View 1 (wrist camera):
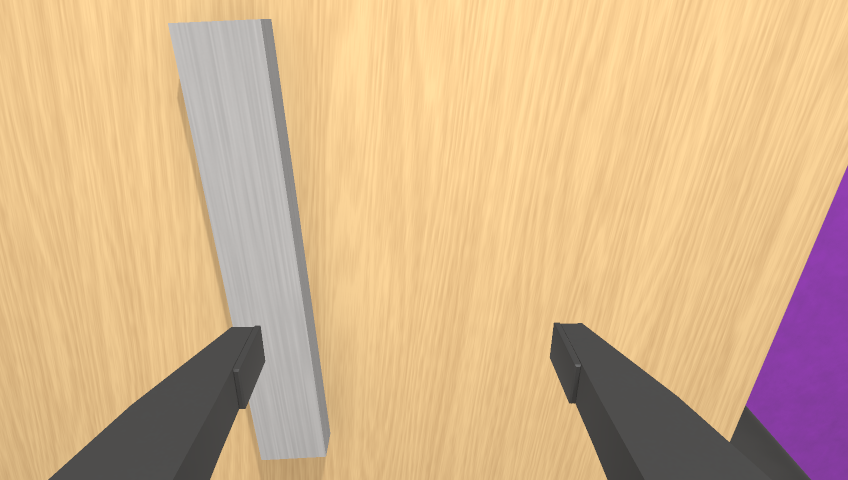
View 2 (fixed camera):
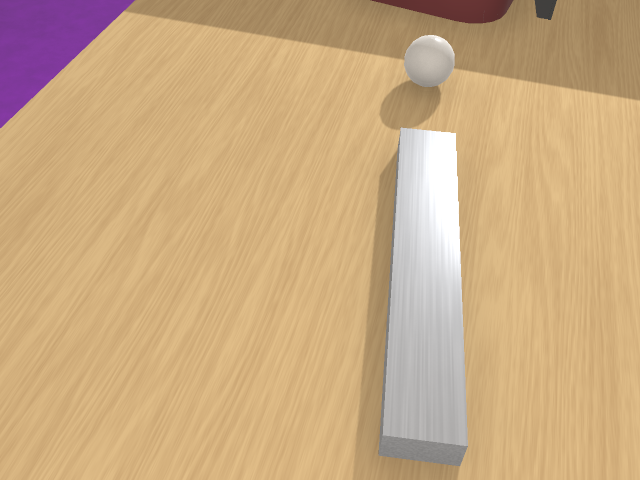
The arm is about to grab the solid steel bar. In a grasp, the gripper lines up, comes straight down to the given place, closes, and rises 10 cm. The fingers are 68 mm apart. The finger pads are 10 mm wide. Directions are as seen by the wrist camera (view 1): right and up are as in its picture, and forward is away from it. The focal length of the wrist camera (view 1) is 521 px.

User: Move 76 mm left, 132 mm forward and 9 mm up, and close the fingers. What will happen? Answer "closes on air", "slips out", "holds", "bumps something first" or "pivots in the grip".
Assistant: holds
